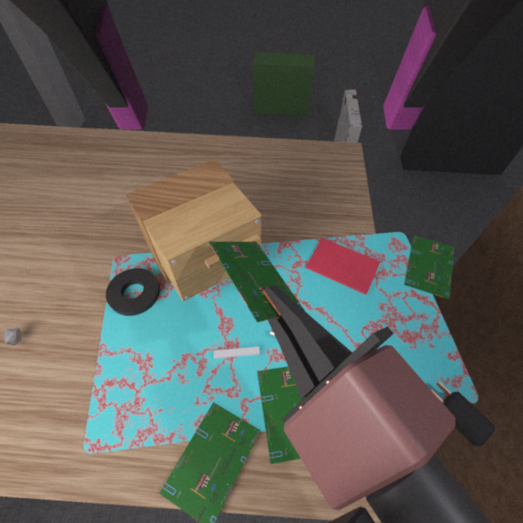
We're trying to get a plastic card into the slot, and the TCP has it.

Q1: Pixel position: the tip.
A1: (233,241)
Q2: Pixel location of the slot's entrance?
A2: (235,253)
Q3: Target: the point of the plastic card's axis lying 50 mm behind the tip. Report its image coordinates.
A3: (260,282)
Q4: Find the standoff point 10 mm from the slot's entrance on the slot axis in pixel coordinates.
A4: (240,260)
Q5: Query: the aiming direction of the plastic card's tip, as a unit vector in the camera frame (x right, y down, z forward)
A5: [-0.50, -0.73, 0.48]
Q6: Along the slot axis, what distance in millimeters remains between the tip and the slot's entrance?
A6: 4.4 mm
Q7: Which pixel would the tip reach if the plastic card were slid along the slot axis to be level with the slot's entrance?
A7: (231,238)
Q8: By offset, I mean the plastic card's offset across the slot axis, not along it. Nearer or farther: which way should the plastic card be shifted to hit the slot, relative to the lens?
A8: Farther
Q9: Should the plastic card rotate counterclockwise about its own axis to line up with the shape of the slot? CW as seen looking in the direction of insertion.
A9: Yes
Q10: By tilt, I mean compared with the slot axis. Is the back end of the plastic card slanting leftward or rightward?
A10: It slants leftward.
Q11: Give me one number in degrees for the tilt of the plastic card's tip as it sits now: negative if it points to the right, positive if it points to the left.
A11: -4°
